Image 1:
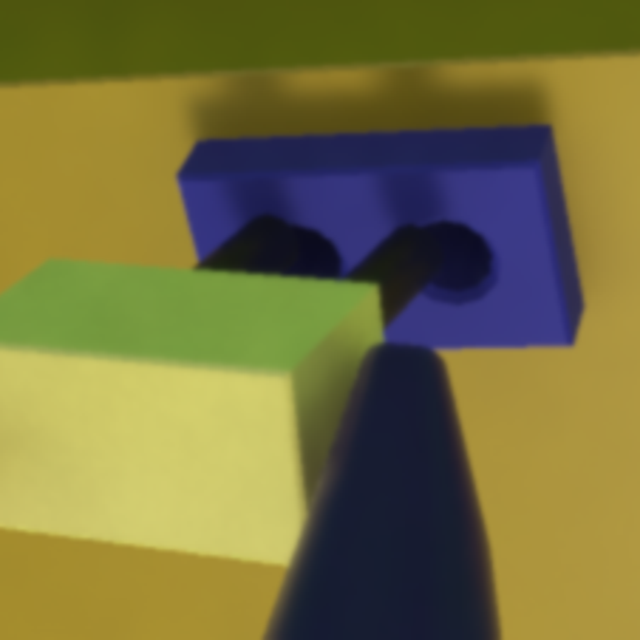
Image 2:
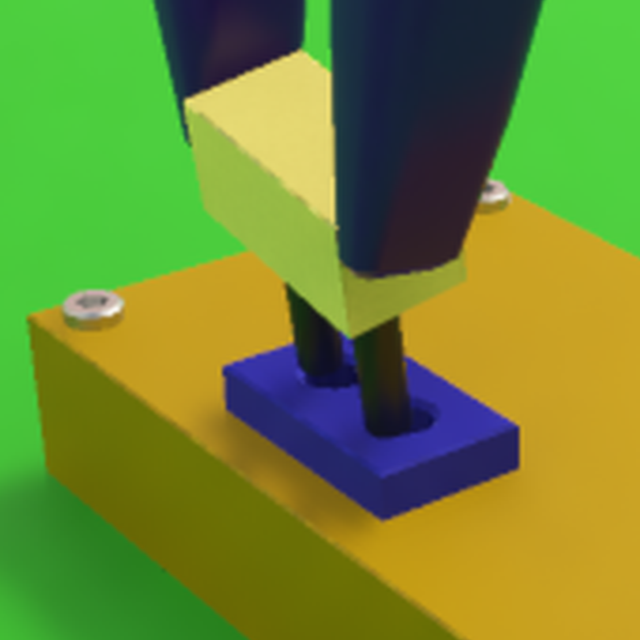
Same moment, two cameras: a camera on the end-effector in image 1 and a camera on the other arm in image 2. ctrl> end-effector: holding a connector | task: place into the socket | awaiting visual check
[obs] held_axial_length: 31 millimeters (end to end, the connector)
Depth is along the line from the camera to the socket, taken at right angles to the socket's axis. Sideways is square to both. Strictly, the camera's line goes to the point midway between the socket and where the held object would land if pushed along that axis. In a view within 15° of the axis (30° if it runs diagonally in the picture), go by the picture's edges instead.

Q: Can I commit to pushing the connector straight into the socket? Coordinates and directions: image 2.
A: No. Swing the connector's back end 4° to the right and 14° further from the camera, pivoting on its tip. Shift the connector 1 mm to the right and 3 mm further from the camera. Then guide it straight in.
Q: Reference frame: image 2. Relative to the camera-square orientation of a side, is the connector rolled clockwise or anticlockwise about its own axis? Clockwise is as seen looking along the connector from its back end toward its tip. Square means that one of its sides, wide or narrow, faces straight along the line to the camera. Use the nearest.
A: anticlockwise
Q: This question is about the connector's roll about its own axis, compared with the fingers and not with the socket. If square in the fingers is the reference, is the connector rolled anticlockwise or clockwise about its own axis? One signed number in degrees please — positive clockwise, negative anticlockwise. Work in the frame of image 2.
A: -5
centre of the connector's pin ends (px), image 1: [341, 248]
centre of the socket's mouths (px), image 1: [373, 263]
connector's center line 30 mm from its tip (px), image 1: [131, 442]
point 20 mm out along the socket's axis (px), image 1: [299, 436]
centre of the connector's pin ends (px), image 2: [354, 391]
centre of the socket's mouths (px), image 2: [367, 392]
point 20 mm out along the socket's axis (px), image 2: [360, 210]
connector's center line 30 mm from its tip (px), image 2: [318, 144]
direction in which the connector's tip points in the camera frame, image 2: [0.01, 0.70, 0.71]
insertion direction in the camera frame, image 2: [-0.04, 0.85, 0.52]
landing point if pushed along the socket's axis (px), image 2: [354, 406]
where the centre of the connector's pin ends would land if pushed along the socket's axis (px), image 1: [347, 235]
